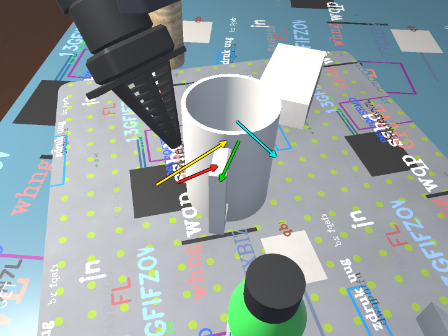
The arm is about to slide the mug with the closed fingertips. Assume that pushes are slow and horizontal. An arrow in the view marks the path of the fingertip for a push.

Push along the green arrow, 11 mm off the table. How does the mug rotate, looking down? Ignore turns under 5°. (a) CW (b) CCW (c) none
b
